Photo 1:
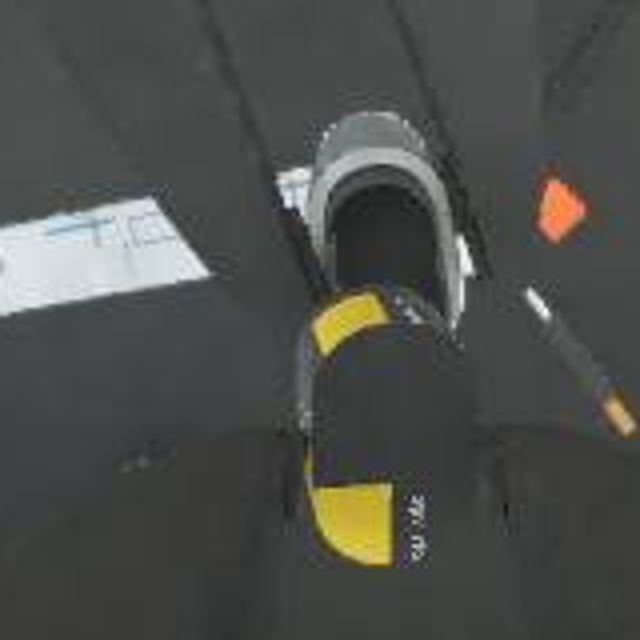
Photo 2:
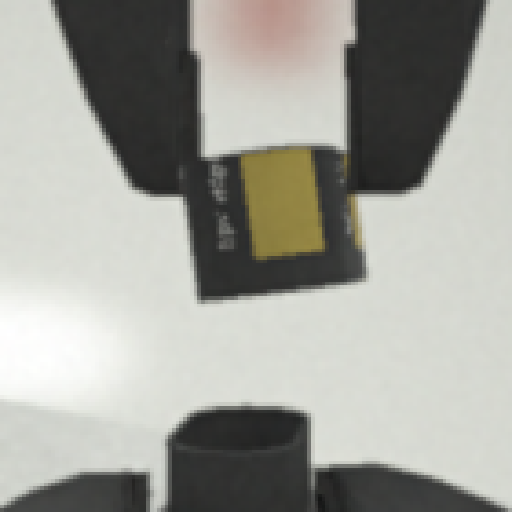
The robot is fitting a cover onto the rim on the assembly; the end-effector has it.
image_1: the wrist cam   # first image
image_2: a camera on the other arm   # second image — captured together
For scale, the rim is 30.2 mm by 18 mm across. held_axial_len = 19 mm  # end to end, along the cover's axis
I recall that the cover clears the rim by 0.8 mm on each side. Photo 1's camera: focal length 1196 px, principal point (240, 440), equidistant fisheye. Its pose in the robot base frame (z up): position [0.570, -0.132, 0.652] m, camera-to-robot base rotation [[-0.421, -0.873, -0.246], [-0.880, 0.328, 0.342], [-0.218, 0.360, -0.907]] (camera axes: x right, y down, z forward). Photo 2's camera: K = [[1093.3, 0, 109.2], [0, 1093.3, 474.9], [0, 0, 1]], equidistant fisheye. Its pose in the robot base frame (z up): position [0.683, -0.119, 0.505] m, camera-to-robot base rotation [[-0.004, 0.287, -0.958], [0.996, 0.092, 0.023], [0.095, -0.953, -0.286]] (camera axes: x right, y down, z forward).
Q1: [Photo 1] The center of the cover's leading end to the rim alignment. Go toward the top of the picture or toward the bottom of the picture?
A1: up

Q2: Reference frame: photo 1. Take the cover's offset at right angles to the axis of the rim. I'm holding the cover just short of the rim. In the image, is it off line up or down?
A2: down

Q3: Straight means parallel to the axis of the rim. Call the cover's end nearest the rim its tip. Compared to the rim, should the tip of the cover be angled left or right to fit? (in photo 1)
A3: Right.

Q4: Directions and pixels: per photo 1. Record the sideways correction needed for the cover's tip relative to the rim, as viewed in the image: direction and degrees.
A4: Right, 8°

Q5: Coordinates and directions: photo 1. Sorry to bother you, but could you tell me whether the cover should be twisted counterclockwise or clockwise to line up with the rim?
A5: Counterclockwise

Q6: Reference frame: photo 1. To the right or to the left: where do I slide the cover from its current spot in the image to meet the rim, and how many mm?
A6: To the right, 2.0 mm

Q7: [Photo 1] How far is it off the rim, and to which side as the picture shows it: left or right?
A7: 2.0 mm to the left

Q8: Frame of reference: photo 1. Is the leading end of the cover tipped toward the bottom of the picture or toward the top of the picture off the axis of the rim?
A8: up

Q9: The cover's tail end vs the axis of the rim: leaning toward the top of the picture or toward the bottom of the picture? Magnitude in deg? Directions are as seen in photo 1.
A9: down, 3 degrees

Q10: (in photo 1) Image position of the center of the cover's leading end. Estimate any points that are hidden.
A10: (373, 397)

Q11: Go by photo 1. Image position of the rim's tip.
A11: (387, 268)

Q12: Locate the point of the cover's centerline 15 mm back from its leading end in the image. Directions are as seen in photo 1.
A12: (390, 435)

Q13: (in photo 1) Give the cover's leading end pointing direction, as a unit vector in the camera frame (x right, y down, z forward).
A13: [-0.05, -0.38, 0.92]

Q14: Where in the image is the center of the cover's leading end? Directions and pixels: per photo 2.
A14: (286, 290)

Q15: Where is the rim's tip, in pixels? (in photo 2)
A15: (241, 427)

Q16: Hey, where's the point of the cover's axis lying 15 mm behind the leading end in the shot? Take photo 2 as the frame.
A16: (272, 189)

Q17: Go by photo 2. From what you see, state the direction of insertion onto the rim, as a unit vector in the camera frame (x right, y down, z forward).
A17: [0.04, 0.96, 0.26]

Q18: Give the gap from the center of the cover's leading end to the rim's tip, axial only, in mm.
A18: 17.2 mm

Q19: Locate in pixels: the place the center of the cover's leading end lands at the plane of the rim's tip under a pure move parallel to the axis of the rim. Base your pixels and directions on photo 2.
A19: (287, 406)

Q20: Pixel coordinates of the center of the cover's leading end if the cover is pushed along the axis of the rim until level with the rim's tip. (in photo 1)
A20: (371, 364)
